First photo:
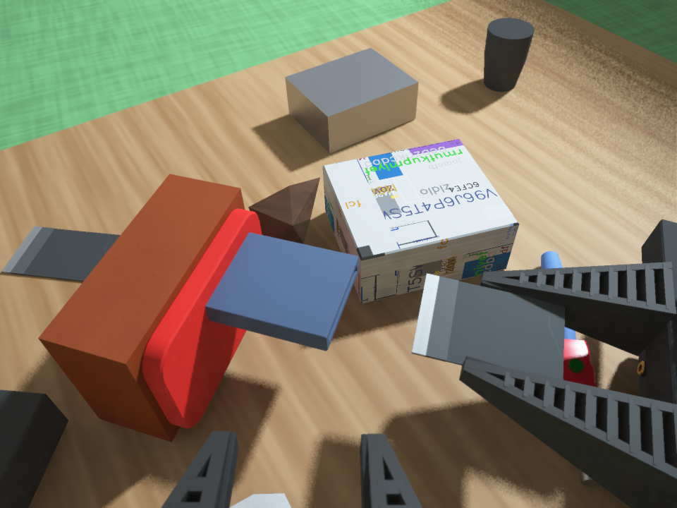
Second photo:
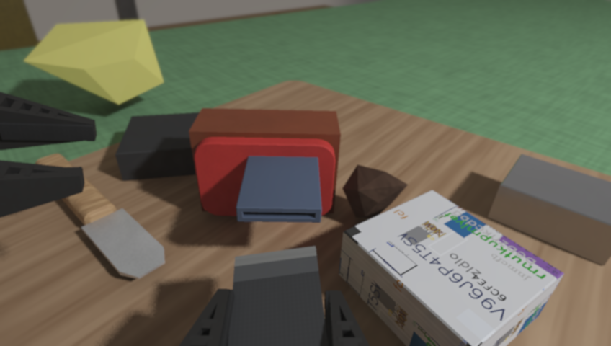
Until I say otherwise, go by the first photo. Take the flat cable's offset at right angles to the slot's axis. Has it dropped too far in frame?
No
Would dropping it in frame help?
Yes
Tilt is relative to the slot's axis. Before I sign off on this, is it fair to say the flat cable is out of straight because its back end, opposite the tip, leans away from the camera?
Yes
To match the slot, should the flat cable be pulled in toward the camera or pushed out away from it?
Pushed out
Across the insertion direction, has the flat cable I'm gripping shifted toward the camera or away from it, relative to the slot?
It has shifted toward the camera.
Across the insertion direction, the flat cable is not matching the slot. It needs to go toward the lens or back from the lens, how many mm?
Back from the lens, 3.1 mm.
